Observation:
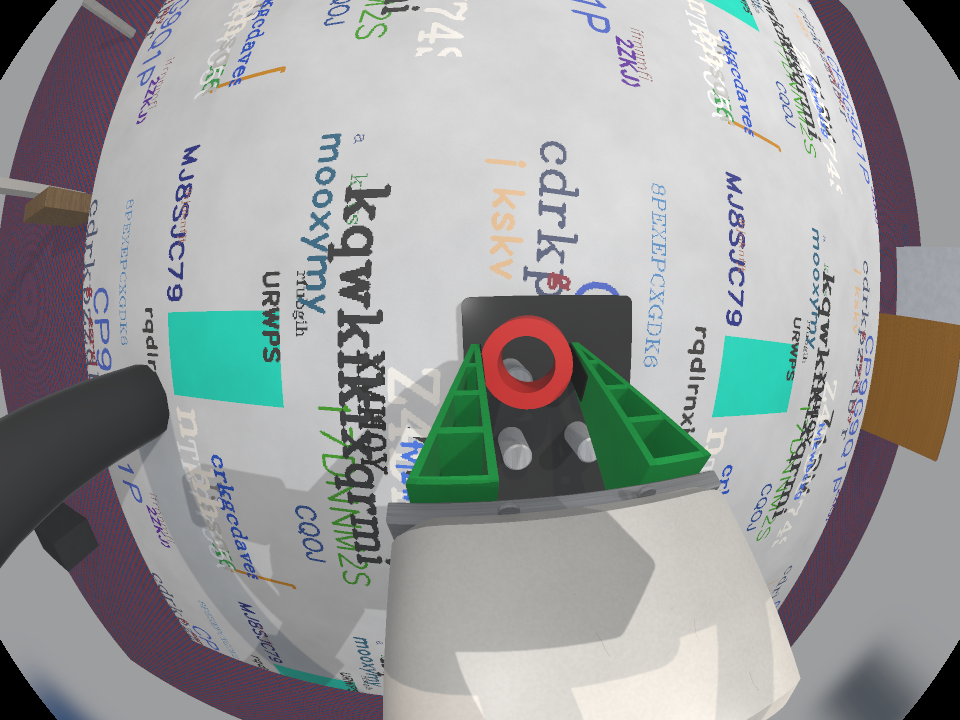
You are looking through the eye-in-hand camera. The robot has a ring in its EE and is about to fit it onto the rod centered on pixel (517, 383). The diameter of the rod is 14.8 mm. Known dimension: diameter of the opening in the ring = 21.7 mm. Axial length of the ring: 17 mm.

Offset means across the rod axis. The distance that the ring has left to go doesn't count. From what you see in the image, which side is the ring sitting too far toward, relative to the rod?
The right
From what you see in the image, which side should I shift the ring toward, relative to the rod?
The left
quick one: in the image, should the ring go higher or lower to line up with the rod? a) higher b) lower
b
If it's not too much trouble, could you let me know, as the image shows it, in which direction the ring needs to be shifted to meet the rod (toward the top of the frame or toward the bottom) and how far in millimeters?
Toward the bottom of the frame, 15.1 mm
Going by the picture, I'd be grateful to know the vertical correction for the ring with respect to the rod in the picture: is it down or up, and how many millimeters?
Down, 15.1 mm
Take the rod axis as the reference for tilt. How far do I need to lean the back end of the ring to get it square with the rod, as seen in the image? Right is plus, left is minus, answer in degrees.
14°
